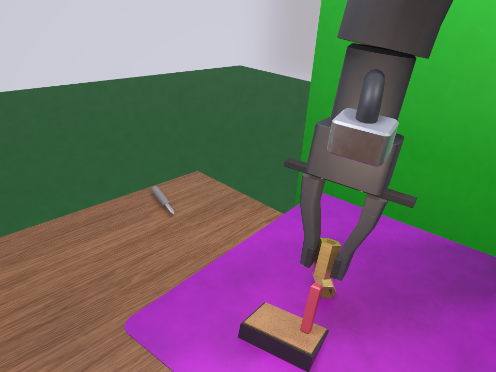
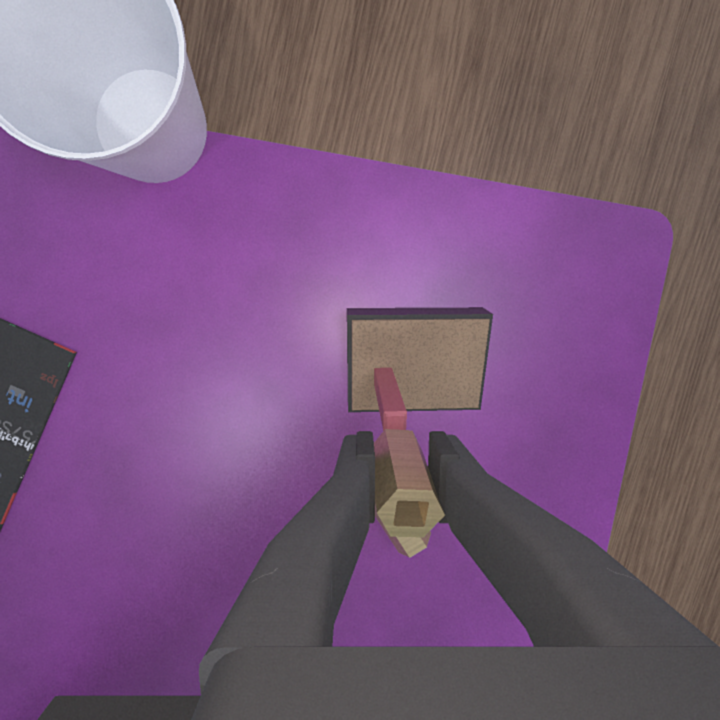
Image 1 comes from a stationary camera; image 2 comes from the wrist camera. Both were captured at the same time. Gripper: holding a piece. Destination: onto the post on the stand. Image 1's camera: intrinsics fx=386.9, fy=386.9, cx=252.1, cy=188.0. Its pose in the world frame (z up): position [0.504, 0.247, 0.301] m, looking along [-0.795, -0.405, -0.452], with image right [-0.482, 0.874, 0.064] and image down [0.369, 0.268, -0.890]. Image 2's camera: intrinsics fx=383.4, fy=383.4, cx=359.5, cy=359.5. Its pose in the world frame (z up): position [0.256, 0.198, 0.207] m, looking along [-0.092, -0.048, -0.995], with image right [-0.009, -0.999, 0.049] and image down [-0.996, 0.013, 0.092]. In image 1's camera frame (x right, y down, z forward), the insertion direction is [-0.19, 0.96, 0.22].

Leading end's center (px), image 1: [322, 274]
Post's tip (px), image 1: [317, 285]
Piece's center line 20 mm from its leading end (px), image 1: [327, 255]
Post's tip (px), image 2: [395, 423]
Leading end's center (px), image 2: [395, 449]
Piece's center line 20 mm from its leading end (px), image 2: [403, 483]
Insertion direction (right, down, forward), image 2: [-0.05, -0.36, 0.93]
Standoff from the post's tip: 0.93 cm
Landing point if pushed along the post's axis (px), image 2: [392, 436]
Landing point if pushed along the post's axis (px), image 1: [319, 283]
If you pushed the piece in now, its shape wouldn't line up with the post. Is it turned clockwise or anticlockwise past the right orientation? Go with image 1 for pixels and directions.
It's turned clockwise past it.
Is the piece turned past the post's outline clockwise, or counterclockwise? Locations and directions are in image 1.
clockwise
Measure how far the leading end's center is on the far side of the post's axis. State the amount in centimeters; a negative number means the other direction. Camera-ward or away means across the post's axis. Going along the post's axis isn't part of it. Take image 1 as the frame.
0.59
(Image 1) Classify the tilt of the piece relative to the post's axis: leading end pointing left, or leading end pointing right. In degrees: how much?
0°
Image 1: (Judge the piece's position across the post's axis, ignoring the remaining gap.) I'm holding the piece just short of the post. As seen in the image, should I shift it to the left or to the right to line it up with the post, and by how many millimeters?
To the left, 2.1 mm
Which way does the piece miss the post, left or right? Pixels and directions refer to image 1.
right
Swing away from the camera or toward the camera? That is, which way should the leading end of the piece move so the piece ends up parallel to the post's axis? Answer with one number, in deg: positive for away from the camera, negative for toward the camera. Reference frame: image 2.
0
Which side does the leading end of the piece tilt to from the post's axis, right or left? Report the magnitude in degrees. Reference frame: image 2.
0°
